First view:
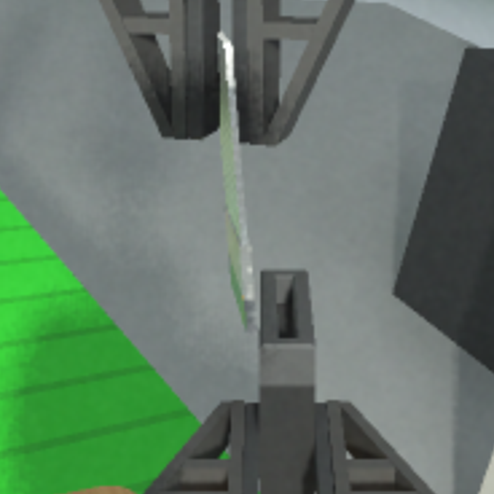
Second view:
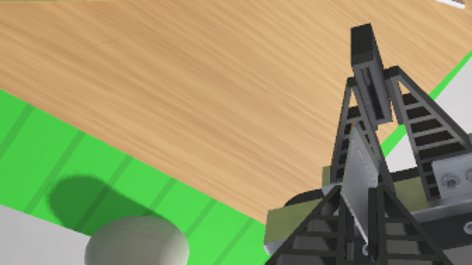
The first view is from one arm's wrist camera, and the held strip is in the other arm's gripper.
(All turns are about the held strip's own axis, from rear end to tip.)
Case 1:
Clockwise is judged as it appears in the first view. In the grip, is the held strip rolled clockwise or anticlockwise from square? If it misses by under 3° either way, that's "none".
Anticlockwise

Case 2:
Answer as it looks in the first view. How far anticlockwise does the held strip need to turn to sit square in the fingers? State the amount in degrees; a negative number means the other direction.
-26

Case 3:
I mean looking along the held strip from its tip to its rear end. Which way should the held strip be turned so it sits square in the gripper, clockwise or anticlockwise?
Anticlockwise
